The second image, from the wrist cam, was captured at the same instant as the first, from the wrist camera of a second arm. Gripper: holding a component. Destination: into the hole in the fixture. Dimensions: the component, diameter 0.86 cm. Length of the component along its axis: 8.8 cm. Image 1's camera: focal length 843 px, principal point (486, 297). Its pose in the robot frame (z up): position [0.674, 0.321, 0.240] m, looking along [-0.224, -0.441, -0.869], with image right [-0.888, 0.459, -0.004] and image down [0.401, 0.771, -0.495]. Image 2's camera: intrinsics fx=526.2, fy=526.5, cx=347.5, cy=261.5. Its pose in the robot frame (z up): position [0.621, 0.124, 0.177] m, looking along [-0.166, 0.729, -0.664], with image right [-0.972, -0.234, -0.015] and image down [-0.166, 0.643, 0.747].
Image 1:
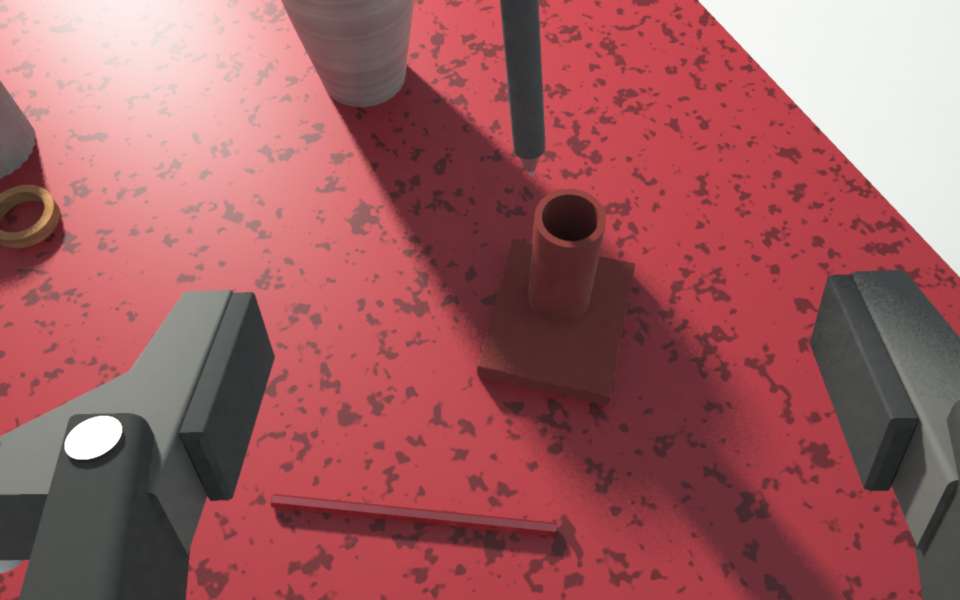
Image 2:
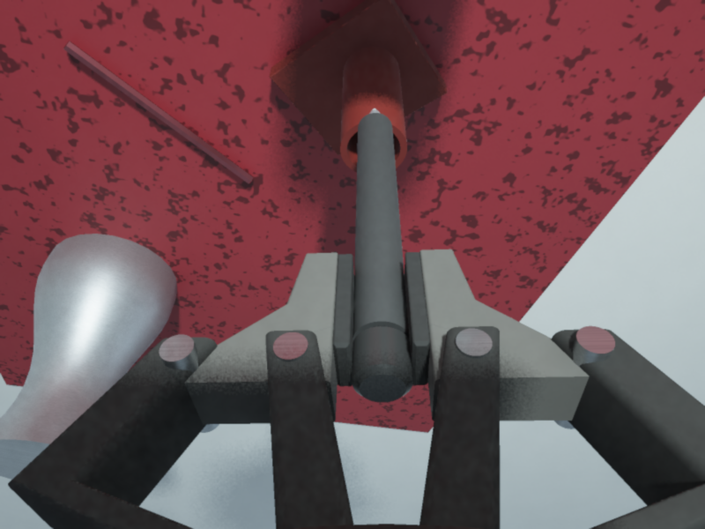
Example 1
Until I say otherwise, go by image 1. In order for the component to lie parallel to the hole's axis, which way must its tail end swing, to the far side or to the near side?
near side
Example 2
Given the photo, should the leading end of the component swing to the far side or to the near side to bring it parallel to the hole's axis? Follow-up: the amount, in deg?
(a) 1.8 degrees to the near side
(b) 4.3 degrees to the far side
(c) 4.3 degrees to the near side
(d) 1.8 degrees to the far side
b
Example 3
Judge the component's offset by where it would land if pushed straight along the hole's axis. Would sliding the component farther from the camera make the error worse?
Yes
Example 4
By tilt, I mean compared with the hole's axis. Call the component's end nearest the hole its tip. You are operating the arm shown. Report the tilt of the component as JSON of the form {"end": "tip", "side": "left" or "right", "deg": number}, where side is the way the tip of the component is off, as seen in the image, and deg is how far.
{"end": "tip", "side": "right", "deg": 5.7}
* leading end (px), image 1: (531, 175)
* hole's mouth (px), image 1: (570, 217)
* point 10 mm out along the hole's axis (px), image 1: (573, 195)
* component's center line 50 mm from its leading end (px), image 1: (520, 24)
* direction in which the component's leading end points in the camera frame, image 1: [0.09, 0.57, 0.82]
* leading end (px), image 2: (374, 109)
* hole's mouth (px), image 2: (373, 149)
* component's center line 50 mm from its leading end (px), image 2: (377, 224)
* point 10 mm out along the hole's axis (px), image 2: (374, 171)
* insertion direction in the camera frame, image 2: [0.01, -0.75, 0.66]
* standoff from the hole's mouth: 0.0038 m
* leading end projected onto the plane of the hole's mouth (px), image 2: (374, 102)
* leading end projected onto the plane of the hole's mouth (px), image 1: (530, 183)
